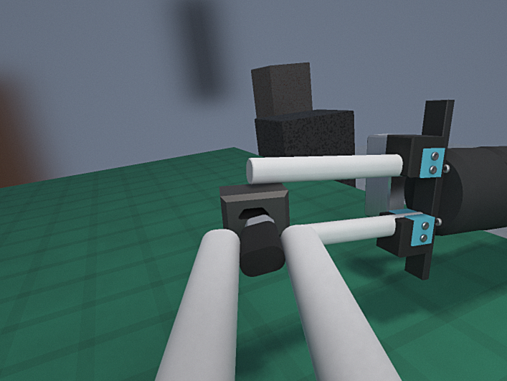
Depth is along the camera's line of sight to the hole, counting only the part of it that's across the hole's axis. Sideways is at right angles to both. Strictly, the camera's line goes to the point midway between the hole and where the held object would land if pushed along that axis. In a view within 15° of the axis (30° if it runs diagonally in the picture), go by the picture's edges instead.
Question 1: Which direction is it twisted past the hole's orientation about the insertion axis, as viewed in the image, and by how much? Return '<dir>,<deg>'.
counterclockwise,12

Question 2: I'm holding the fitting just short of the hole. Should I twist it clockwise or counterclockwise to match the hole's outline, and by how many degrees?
Clockwise, 12 degrees.

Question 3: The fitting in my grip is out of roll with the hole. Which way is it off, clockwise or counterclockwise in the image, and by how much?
Counterclockwise, by 12°.

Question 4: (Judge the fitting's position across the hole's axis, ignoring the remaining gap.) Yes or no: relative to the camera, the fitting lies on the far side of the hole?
No

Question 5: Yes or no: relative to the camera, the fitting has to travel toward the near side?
No

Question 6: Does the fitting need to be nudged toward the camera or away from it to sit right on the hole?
Away from it

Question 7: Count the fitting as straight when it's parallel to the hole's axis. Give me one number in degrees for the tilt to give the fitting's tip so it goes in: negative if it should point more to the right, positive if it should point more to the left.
+5°

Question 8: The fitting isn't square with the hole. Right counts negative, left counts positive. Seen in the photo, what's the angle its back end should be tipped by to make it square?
-5°

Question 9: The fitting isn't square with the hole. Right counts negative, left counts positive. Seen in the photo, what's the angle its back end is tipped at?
5°
